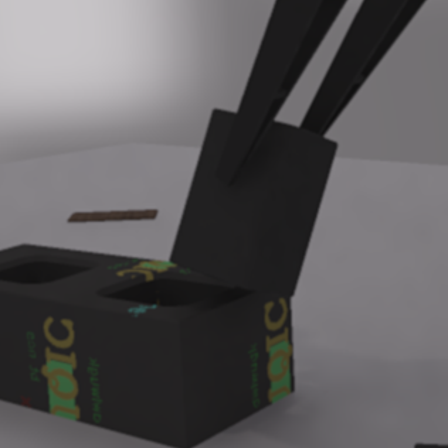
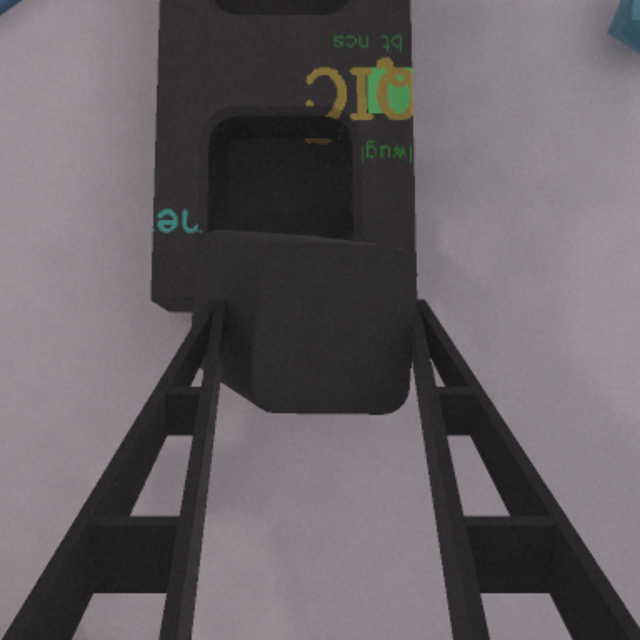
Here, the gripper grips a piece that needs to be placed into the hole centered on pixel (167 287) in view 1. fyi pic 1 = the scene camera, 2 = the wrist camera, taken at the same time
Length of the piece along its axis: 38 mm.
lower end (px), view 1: (230, 279)
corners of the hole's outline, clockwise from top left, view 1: (93, 293), (157, 271), (240, 282), (177, 306)
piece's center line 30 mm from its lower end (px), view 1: (266, 156)
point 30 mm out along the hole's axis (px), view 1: (160, 169)
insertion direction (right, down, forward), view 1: [0.08, 0.99, 0.14]
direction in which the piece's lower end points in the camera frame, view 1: [-0.27, 0.96, 0.03]
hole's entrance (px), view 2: (280, 184)
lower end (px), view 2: (260, 302)
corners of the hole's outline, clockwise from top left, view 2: (208, 114), (352, 114), (353, 257), (205, 257)
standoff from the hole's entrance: 0.005 m
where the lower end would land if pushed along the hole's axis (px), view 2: (261, 304)
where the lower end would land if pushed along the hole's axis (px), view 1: (231, 301)
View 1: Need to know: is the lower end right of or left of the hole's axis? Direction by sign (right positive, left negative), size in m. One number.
0.015
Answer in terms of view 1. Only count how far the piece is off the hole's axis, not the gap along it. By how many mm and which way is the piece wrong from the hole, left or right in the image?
15 mm right
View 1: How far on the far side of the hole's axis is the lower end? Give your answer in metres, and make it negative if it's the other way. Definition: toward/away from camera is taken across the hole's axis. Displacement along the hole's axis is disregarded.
-0.015
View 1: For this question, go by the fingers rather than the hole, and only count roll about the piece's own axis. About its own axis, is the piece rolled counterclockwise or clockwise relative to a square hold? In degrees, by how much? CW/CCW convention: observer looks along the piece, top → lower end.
clockwise, 4°
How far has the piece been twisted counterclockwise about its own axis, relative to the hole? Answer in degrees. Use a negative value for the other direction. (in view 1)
-3
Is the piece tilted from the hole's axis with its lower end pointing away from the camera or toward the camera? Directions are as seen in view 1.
toward
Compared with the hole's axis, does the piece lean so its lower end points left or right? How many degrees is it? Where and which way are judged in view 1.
left, 19°
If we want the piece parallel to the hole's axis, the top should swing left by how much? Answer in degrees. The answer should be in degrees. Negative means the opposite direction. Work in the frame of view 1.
19
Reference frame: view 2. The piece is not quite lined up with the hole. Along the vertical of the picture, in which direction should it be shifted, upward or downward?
Upward
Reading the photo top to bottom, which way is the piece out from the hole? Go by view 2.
Toward the bottom
